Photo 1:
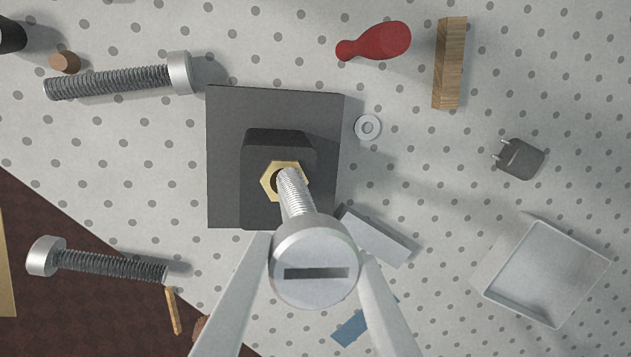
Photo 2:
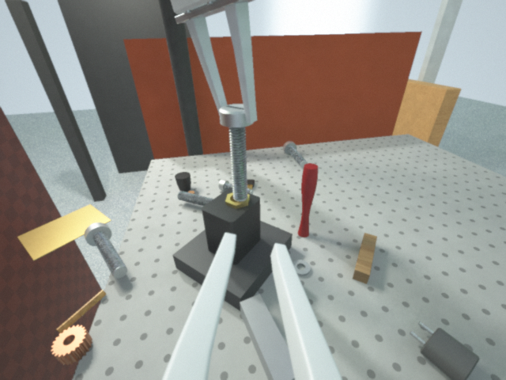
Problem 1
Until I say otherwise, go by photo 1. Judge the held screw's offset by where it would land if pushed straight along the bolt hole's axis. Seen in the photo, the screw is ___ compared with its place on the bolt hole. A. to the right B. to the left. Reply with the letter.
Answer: A

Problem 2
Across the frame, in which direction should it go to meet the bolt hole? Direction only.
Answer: left

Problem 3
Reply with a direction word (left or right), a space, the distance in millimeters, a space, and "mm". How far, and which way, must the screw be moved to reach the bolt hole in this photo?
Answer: left 4.0 mm
